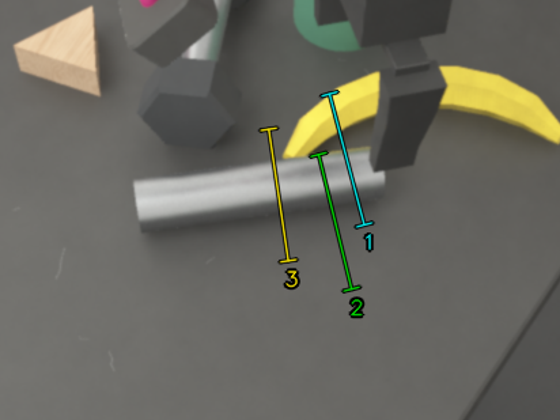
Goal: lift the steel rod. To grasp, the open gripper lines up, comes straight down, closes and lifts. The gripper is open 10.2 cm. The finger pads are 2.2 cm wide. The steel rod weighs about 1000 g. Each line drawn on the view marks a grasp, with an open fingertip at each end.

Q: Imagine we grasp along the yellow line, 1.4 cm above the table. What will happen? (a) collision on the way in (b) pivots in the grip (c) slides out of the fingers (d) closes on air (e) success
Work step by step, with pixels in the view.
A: Open fingertips: [268, 129] and [288, 260]
Way in: clear.
The fingers overlap it by 1.9 cm from their tips.
Width at the pads: 3.3 cm
Once gripped, the pads press on it head-on.
Weight: about 1000 g
Center of mass: [259, 189], 1.2 cm horizontally from the middle of where it's gripped
The pads can hold that.
Answer: e
